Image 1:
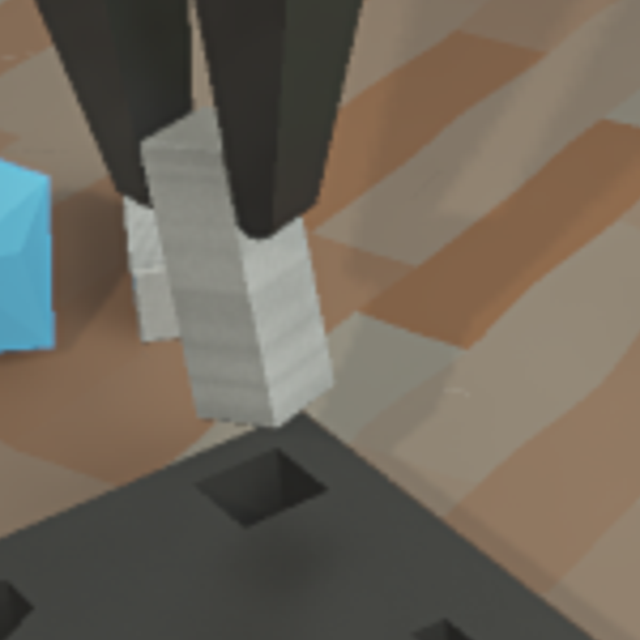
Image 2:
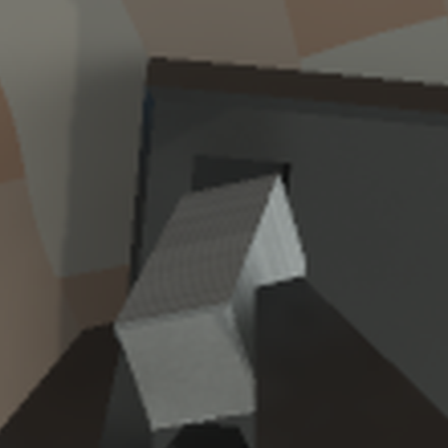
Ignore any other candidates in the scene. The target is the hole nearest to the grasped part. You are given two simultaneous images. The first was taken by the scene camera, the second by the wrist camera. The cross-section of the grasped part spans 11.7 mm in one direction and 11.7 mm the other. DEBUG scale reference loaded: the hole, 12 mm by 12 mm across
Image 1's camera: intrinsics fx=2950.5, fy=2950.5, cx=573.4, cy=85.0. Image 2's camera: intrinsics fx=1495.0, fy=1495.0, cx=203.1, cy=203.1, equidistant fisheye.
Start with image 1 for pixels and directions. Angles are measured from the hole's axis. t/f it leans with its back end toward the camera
false
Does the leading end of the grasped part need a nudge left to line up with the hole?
yes
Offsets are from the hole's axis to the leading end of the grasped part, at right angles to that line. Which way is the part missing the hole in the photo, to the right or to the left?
It's missing it to the right.
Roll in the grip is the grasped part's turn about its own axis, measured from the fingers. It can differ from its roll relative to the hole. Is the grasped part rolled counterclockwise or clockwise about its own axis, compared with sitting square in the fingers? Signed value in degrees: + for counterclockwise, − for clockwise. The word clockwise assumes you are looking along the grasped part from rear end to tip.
1
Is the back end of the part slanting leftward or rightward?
It slants leftward.
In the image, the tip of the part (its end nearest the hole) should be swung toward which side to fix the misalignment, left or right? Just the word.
left
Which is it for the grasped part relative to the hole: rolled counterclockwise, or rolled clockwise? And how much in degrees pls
counterclockwise, 23°
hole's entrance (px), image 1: [261, 487]
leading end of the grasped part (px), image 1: [267, 404]
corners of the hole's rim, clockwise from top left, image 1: [192, 484], [277, 447], [330, 490], [244, 528]
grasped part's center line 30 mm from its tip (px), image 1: [219, 169]
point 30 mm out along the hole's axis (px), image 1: [236, 272]
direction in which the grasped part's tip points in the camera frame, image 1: [0.15, 0.94, 0.32]
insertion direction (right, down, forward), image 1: [0.05, 0.89, 0.45]
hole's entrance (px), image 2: [237, 203]
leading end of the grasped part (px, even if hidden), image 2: [245, 228]
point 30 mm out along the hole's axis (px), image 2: [243, 315]
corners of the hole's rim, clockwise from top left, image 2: [194, 154], [291, 163], [280, 251], [185, 243]
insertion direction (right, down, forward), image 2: [0.00, -0.39, 0.92]
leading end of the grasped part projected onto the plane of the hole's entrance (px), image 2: [243, 190]
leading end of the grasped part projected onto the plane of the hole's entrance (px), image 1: [275, 483]
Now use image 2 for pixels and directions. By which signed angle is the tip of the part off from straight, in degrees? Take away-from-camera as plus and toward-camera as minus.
+2°
